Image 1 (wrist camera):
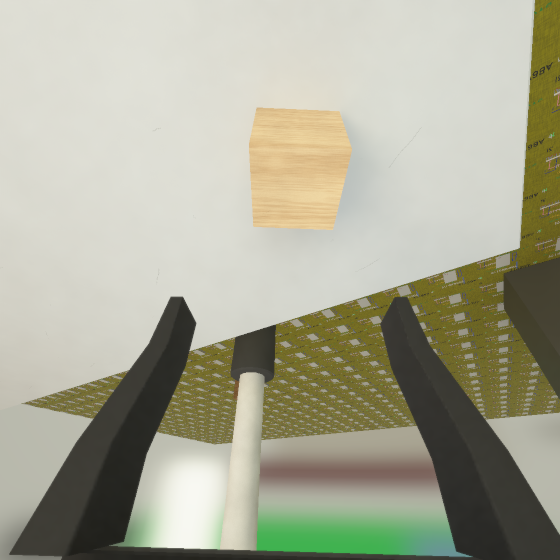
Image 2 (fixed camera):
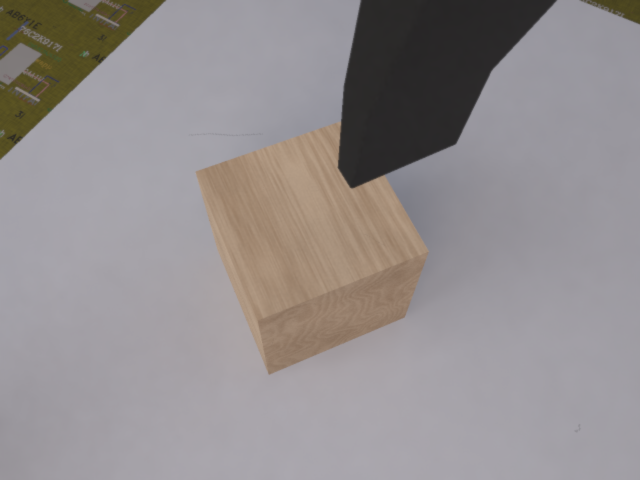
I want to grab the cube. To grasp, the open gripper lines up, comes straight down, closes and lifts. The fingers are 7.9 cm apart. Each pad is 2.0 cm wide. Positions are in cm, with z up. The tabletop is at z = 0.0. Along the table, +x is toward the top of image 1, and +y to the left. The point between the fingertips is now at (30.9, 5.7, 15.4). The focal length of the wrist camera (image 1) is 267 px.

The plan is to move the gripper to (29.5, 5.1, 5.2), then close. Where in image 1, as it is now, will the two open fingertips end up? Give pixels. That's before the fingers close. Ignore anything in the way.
(238, 197) and (354, 196)

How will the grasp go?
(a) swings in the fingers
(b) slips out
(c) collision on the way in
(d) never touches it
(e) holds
e

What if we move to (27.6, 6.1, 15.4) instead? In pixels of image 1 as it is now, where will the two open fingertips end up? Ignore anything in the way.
(201, 346) and (360, 347)

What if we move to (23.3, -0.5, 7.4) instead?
(313, 280) and (411, 280)

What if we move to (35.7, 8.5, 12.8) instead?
(88, 163) and (329, 161)

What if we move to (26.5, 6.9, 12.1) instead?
(203, 304) and (332, 305)

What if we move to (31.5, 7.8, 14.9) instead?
(137, 290) and (335, 291)

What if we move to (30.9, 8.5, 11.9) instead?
(152, 249) and (313, 249)

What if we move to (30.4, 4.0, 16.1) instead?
(232, 333) and (430, 334)

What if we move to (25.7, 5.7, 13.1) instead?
(221, 325) and (351, 326)
